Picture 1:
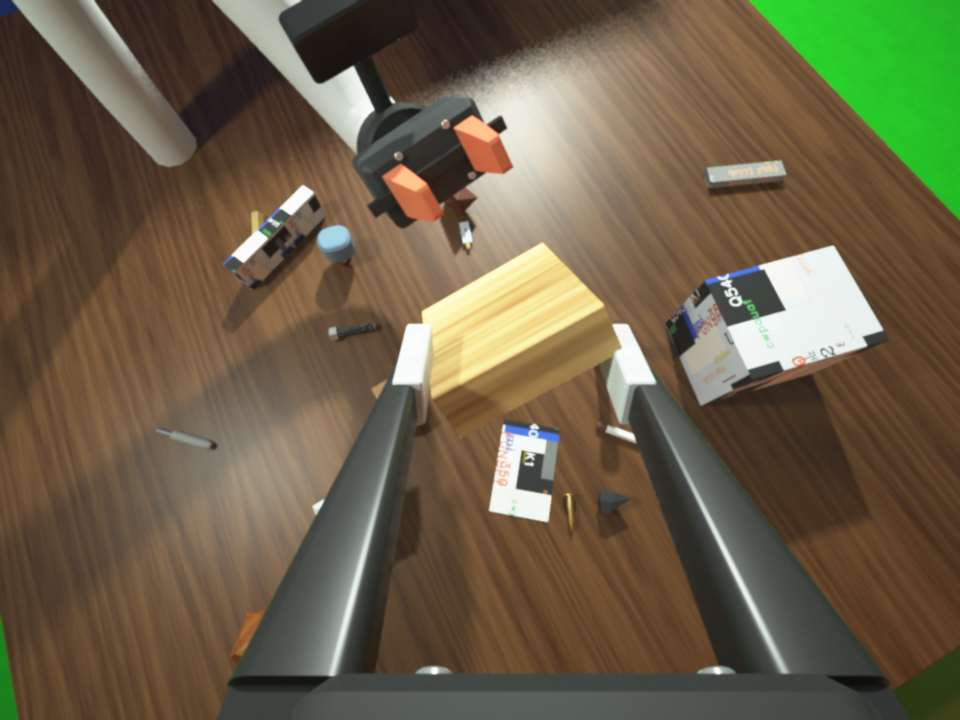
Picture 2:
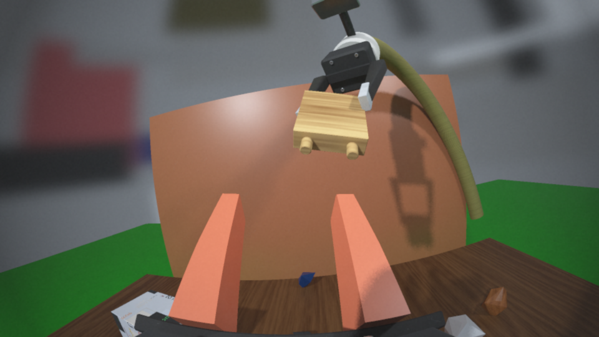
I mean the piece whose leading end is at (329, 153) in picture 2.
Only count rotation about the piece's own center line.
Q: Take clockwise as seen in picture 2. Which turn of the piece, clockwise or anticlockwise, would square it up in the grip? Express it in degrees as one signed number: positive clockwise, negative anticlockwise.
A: -28

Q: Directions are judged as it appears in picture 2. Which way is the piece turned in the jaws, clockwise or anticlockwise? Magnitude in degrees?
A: Clockwise, 28°

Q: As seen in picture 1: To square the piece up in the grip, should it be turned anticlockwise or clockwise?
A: Clockwise

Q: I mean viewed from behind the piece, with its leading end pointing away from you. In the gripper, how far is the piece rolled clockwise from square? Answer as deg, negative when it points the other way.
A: -28

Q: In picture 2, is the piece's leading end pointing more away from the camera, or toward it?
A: Toward
